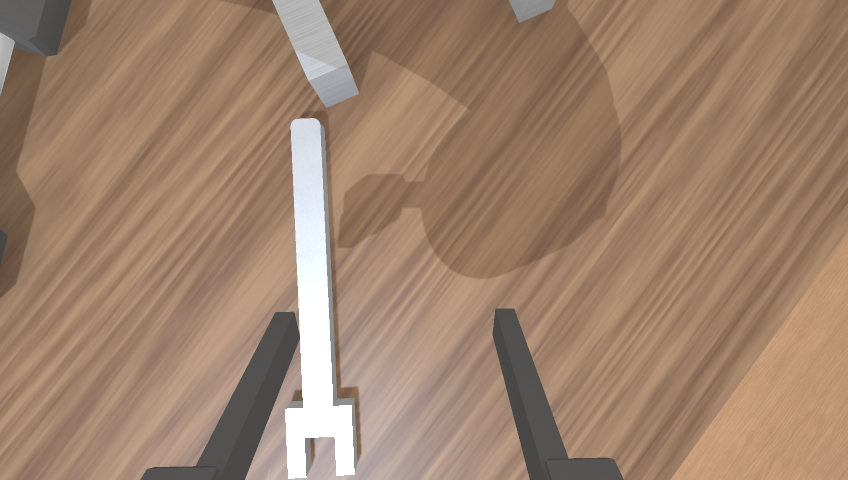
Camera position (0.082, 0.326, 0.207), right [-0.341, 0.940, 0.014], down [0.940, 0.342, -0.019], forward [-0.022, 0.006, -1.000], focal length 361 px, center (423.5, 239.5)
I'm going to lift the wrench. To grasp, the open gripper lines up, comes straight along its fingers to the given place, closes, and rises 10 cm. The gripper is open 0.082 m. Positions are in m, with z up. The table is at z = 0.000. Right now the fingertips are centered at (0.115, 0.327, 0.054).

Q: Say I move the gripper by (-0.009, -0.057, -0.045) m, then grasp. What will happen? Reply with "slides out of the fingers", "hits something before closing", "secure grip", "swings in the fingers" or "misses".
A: secure grip

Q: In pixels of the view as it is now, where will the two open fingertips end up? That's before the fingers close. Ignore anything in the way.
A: (232, 253) and (383, 252)

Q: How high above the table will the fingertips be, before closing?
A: 0.008 m

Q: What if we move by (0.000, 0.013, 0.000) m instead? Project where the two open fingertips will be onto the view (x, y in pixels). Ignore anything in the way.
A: (327, 333) and (521, 330)

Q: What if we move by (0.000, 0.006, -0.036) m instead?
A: (332, 312) and (490, 309)
